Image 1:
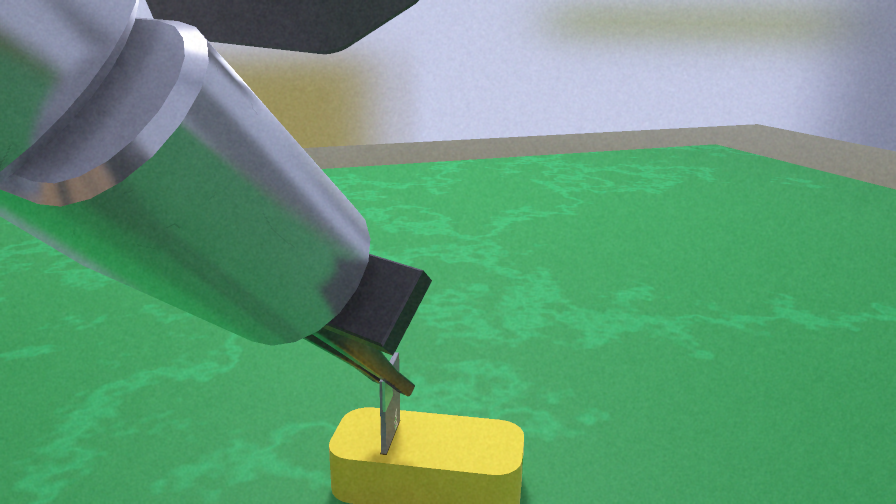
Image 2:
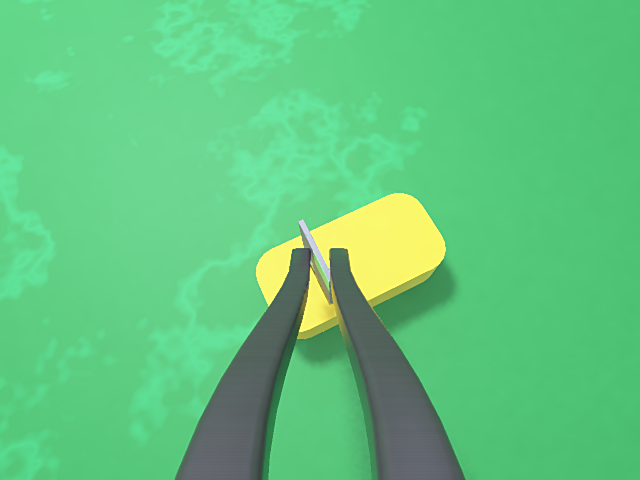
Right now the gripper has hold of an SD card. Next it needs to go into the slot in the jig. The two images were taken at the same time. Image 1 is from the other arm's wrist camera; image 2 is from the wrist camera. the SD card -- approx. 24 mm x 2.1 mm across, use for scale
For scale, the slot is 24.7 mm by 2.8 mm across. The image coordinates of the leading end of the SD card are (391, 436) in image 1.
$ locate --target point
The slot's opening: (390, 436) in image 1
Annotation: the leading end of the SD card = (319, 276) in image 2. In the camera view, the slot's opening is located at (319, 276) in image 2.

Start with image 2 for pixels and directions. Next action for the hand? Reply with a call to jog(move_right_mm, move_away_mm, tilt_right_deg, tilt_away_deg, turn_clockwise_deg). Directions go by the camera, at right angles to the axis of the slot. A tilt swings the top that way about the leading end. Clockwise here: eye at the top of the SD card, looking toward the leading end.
jog(-0.2, 0.0, 0, 0, 0)
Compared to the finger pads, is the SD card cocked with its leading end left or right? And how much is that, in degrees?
2.3 degrees right
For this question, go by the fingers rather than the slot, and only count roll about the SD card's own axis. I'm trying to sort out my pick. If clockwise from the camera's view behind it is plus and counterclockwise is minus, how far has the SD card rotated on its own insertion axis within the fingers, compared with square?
-25.8°
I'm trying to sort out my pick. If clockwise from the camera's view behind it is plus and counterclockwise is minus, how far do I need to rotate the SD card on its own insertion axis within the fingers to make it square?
25.8°
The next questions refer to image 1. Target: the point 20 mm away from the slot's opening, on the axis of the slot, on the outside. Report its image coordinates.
(389, 393)
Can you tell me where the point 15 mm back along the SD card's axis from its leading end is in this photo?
(390, 404)
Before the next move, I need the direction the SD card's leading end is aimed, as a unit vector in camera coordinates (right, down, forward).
[-0.01, 0.94, 0.33]
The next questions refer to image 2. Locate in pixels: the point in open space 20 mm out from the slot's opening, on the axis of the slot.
(316, 261)
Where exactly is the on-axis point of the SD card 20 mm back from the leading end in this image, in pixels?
(317, 261)
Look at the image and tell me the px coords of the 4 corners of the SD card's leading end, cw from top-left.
(304, 252), (309, 250), (335, 301), (330, 303)
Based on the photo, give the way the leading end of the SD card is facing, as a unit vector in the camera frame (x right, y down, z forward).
[0.04, 0.36, 0.93]
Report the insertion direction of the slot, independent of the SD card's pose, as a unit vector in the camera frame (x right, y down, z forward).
[0.04, 0.36, 0.93]
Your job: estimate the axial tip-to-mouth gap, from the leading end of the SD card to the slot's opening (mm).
0.2
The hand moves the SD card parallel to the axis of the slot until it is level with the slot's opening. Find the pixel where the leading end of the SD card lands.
(319, 276)
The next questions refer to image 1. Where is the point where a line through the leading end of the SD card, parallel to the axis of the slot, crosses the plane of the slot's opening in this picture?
(391, 436)
